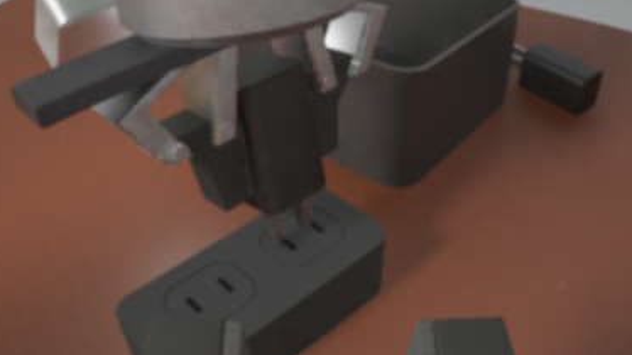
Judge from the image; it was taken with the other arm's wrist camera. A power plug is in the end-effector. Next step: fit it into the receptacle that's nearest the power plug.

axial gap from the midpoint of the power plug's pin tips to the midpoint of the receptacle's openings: 3 mm
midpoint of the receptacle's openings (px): x=302, y=235
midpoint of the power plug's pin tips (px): x=290, y=235
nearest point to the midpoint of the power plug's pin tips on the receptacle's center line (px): x=302, y=228
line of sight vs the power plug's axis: 56°

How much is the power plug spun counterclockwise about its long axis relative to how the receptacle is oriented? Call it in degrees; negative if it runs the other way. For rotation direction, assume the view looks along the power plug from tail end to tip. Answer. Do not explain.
0

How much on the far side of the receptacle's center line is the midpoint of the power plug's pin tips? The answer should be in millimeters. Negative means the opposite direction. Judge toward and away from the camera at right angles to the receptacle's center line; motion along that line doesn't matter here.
-3

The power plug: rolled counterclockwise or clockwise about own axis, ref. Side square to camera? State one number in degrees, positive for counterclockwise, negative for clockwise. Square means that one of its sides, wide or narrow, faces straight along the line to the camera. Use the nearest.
+33

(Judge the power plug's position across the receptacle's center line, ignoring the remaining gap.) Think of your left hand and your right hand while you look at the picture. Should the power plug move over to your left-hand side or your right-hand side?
It should move over to the right-hand side.

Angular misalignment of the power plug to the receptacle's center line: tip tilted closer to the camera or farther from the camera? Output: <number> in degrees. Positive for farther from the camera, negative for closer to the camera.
-10

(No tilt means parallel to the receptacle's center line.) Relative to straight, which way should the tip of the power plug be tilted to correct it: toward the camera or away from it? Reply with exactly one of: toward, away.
away

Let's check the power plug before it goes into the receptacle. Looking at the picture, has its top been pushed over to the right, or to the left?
Left

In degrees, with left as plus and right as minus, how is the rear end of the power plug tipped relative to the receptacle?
+9°
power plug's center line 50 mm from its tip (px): x=258, y=100
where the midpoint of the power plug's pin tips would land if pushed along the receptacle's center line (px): x=291, y=242
